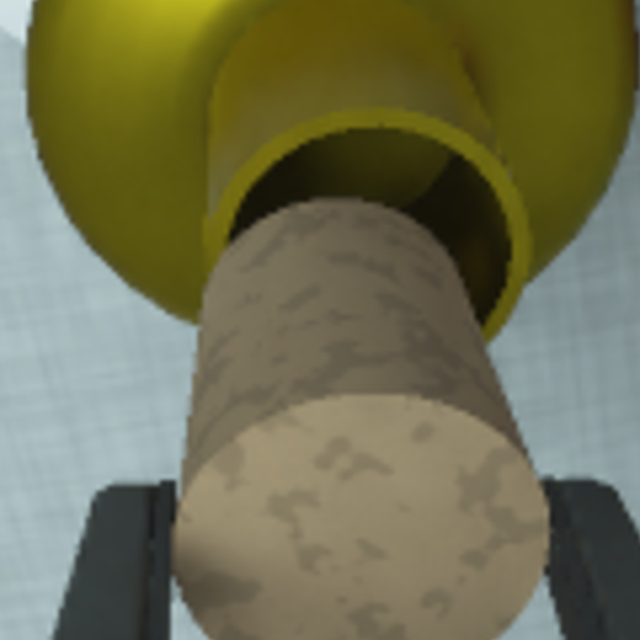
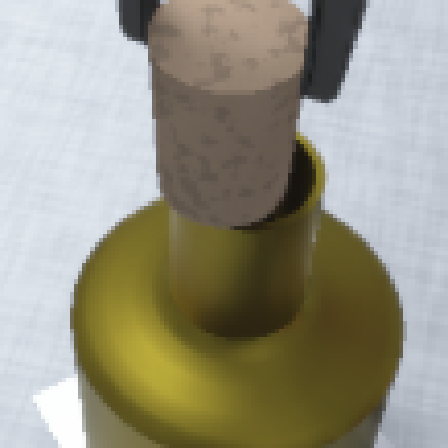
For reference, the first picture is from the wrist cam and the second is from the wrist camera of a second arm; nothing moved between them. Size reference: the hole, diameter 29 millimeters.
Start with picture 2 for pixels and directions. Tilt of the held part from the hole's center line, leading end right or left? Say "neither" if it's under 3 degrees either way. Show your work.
Leading end at (221, 177)
30 mm back along its center line: (227, 71)
If it were straight, that would be at (227, 71)
The difference has a component of 0.0 px right
At about 5.37 px/mm, that's 0.0 / 5.37 = 0.0 mm
Its tail end leans asin(0.0 / 30) = 0° that way
=> neither
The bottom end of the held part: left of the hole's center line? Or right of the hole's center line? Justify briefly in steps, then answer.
Leading end at (221, 177), hole at (247, 170)
Gap along the axis ≈ 1.9 mm
Pushed straight in, it lands at (221, 183)
Its miss has a component of 25.2 px left
Scale that way ≈ 4.78 px/mm
Offset = 25.2 / 4.78 = 5.3 mm
=> left
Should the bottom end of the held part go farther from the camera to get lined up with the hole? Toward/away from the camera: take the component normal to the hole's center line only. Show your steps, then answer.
Picture 2: leading end at (221, 177), hole at (247, 170)
Picture 1: leading end at (333, 319), hole at (369, 260)
Let g be the gap along the axis, d the offset away from picture 2's camera, and s the offset to the right in picture 2
s ≈ -5.3 mm
In picture 2 it looks -1.8 mm out along the axis: 0.67 g + 0.74 d + 0.01 s = -1.8
In picture 1 it looks 5.2 mm out along the axis: 0.45 g - 0.88 d - 0.14 s = 5.2
Solving: g = 1.9 mm, d = -4.1 mm
=> yes
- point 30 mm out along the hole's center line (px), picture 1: (398, 420)
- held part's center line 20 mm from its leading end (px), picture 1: (346, 426)
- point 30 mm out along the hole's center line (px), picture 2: (256, 65)
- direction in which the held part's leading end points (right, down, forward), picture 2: [0.03, 0.65, 0.76]
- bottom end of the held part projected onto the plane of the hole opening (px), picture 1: (332, 310)
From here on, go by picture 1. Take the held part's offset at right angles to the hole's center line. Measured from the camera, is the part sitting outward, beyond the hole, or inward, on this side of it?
Outward
